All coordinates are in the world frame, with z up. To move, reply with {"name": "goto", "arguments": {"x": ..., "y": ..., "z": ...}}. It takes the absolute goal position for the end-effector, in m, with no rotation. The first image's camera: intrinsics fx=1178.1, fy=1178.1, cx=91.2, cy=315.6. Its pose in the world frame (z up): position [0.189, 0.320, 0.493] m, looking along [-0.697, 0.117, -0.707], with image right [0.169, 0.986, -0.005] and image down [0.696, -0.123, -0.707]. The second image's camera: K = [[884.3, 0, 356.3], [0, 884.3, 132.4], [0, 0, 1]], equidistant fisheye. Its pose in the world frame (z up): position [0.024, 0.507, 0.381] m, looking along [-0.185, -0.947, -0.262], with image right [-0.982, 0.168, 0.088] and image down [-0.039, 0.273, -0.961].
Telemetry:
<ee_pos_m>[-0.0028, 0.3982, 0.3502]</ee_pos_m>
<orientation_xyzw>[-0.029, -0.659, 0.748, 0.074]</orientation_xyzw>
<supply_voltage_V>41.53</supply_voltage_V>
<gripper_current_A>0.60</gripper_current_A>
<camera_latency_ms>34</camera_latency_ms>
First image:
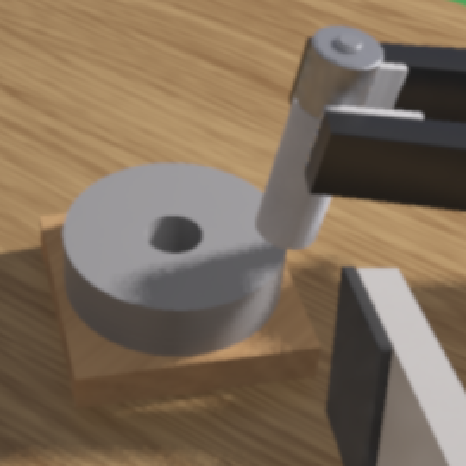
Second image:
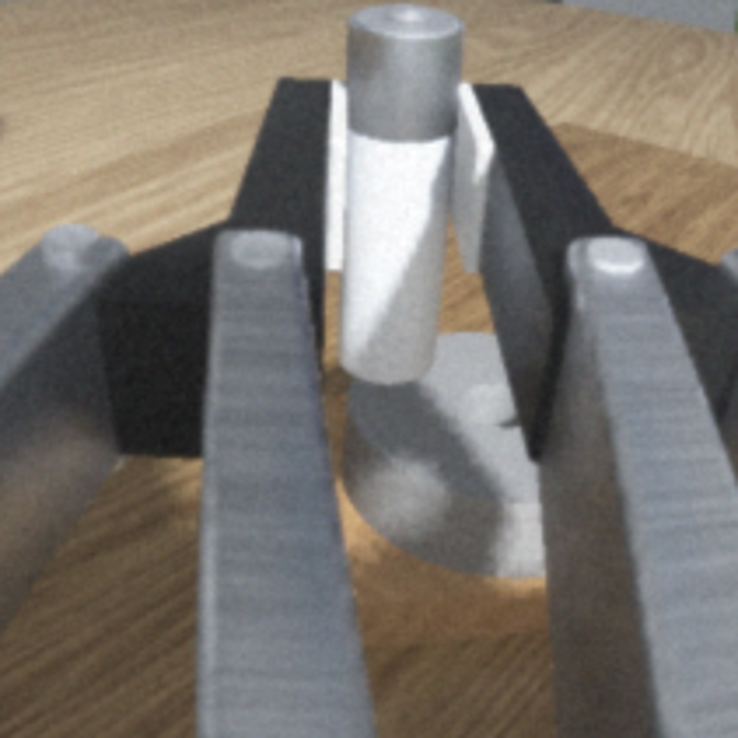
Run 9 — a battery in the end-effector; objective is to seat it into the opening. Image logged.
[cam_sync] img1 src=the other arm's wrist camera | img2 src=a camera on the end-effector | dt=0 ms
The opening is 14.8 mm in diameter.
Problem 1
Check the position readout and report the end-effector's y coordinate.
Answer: 0.3982
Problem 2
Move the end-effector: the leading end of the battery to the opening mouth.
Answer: {"name": "goto", "arguments": {"x": -0.0301, "y": 0.3794, "z": 0.3280}}
